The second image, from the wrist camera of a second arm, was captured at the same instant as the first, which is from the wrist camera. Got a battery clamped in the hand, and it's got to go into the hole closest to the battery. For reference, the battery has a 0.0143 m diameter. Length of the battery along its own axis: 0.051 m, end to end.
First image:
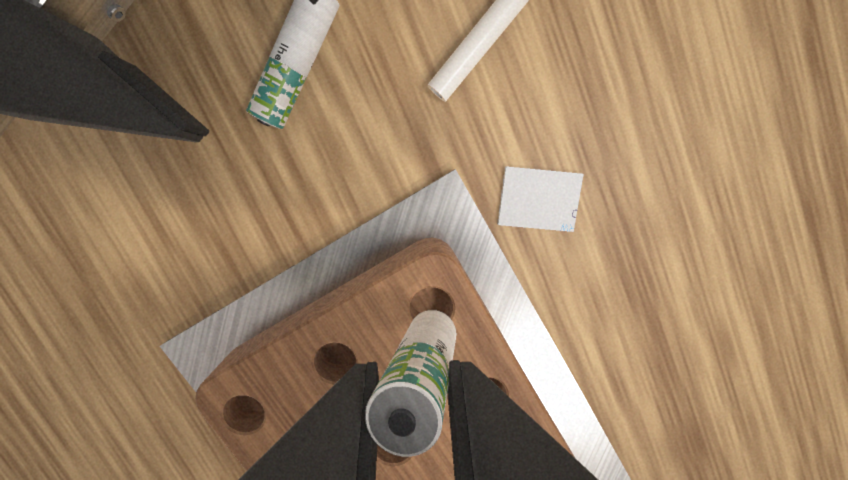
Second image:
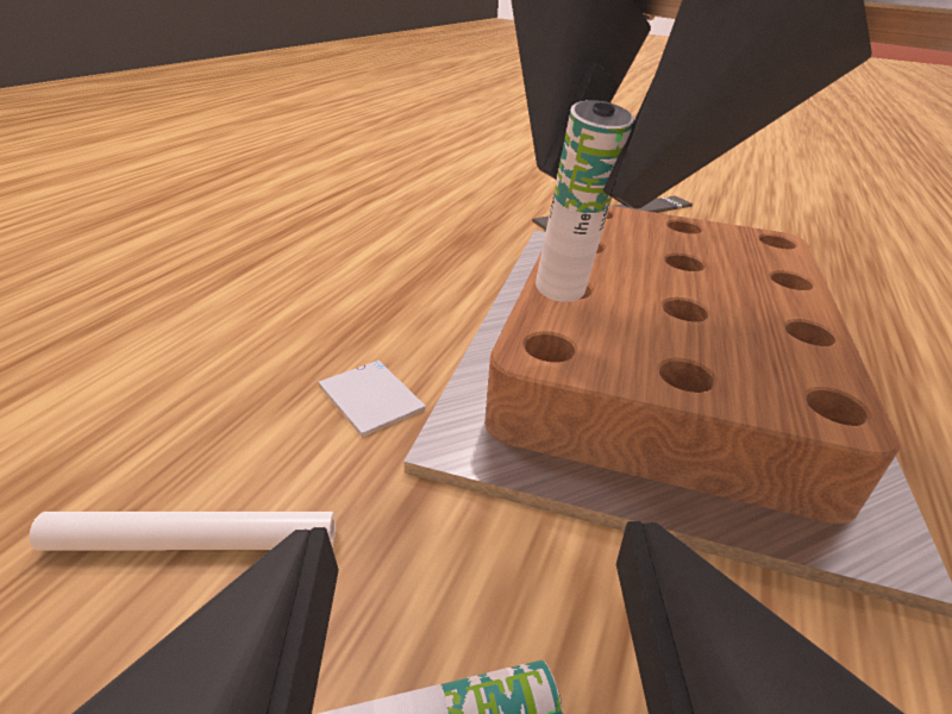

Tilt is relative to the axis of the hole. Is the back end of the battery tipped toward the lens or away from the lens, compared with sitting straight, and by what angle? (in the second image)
Toward the lens, 11°
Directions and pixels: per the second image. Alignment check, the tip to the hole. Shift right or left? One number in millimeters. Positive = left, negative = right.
0.3
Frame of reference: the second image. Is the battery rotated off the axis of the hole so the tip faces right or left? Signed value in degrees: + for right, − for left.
-4
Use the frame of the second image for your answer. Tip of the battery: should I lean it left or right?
Right.
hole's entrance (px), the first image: (431, 308)
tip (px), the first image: (432, 332)
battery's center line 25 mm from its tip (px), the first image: (421, 365)
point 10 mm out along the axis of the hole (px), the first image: (432, 319)
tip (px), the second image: (560, 286)
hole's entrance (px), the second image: (550, 346)
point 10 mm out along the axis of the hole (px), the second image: (554, 318)
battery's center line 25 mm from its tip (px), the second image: (579, 210)
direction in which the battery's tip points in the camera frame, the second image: [-0.09, 0.70, 0.71]
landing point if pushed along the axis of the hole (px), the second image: (550, 347)
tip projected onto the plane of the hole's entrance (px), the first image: (429, 307)
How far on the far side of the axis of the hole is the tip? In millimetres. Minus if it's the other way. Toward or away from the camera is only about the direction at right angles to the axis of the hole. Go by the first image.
-0.5
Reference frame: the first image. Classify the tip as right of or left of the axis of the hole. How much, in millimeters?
0.6 mm left
